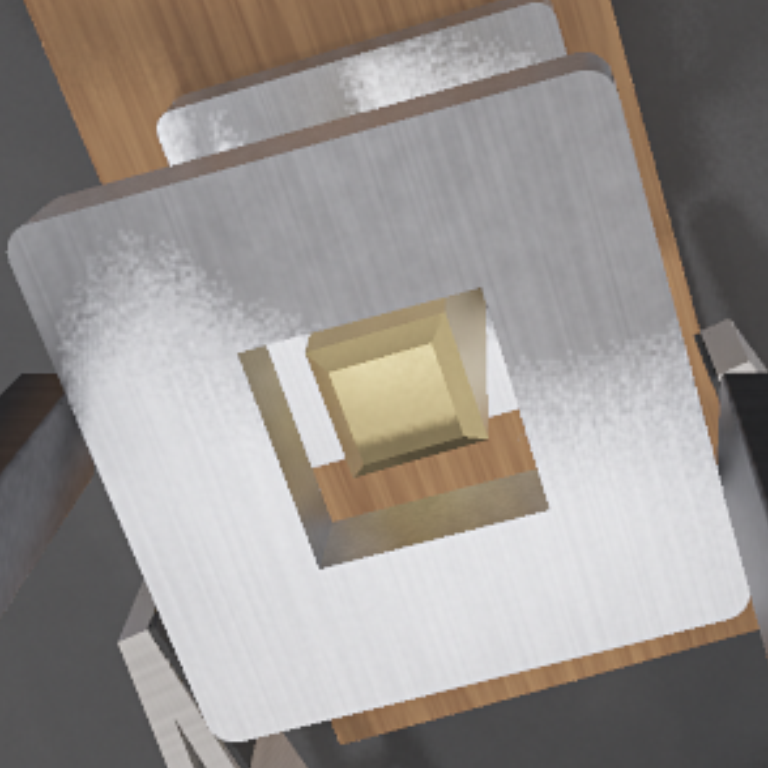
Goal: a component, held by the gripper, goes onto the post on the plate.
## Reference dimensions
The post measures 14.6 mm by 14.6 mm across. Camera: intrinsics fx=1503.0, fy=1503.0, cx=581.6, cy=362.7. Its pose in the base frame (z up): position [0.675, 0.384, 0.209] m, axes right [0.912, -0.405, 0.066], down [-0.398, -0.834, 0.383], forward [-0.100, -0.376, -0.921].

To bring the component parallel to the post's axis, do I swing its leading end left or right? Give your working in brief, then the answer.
Leading end at (406, 392)
10 mm back along its center line: (396, 436)
If it were straight, that would be at (401, 439)
The difference has a component of 4.8 px left
At about 11.7 px/mm, that's 4.8 / 11.7 = 0.4 mm
Its rear end leans asin(0.4 / 10) = 2° that way, so its leading end points right
Answer: left
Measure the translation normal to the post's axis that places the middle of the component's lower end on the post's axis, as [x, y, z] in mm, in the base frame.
[-3.6, -4.4, 0.0]
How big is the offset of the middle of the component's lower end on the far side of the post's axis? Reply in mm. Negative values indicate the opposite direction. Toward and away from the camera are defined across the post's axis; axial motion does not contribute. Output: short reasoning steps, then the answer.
Leading end at (406, 392), post at (397, 405)
Gap along the axis ≈ 9.6 mm
Pushed straight on, it lands at (410, 353)
Its miss has a component of 52.5 px to the near side
Scale that way ≈ 9.31 px/mm
Offset = 52.5 / 9.31 = 5.6 mm
Answer: -5.6
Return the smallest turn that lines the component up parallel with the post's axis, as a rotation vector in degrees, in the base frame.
[3, 1, 0]
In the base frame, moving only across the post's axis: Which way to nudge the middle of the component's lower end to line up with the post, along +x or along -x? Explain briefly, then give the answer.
Move right ≈ -0.7 mm, along [0.85, -0.53, 0.00]
Move to the far side ≈ 5.6 mm, along [-0.53, -0.85, 0.00]
x: -0.7 × 0.85 + 5.6 × -0.53 = -3.6 mm
Answer: -x
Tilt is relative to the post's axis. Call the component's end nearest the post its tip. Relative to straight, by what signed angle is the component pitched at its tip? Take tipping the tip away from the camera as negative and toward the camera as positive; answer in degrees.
-2°
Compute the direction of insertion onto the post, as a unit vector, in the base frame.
[0.00, 0.00, -1.00]
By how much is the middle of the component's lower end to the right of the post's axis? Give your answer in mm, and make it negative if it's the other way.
0.7
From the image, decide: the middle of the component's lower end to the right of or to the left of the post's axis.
right
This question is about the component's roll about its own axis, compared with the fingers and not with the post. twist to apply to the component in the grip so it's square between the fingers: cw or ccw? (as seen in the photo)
cw
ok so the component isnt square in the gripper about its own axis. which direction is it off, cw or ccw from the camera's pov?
ccw
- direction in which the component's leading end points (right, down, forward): [-0.03, -0.35, 0.94]
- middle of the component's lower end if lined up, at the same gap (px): (392, 446)
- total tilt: 3 degrees
